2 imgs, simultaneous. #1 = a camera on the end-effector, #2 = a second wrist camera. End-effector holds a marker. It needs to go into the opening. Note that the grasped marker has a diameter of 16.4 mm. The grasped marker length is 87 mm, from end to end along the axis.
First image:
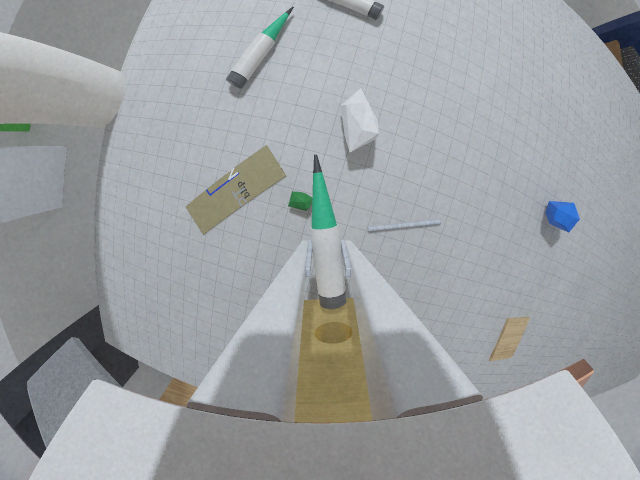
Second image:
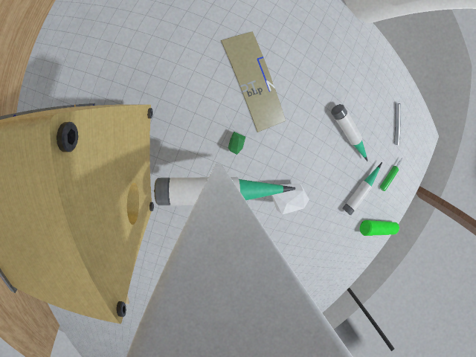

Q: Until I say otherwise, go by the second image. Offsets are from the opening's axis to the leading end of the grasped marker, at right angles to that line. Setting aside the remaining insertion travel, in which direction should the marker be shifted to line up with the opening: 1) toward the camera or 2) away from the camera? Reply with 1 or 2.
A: 1
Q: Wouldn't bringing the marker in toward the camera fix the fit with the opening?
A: Yes
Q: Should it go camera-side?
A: Yes.
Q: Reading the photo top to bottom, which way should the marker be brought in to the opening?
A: Toward the bottom
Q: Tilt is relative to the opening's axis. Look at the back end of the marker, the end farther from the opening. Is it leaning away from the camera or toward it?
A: Toward it
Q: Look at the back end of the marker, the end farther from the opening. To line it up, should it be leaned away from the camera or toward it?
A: Away
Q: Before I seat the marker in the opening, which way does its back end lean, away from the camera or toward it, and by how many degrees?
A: Toward the camera, by 2 degrees.
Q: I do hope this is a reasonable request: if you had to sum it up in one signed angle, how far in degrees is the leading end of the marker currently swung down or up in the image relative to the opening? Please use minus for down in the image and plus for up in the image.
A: -3°
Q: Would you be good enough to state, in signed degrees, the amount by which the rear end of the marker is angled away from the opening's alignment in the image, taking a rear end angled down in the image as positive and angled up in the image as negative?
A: -3°
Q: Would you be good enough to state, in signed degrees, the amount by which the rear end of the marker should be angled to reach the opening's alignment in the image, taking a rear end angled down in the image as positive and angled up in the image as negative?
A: +3°
